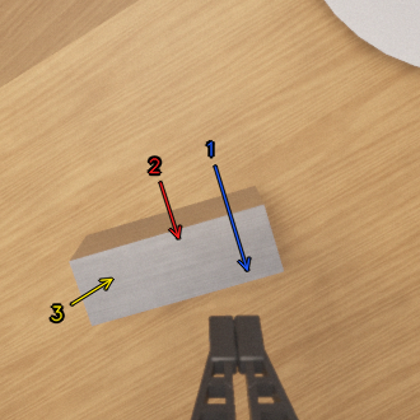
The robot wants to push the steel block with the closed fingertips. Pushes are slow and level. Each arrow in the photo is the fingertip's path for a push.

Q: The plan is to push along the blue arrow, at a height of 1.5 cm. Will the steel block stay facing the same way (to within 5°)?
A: No.
